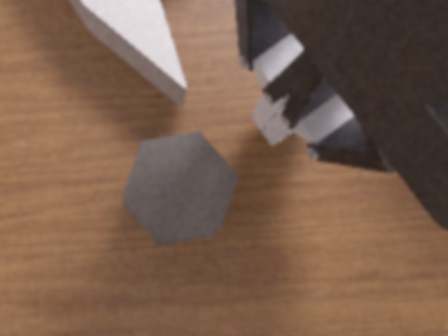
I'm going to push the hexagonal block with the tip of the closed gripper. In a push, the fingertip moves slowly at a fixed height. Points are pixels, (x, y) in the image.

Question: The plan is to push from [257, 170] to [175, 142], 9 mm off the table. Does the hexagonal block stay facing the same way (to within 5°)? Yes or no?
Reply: No

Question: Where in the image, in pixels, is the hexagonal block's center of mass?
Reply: [178, 190]

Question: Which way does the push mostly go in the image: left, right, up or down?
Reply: left
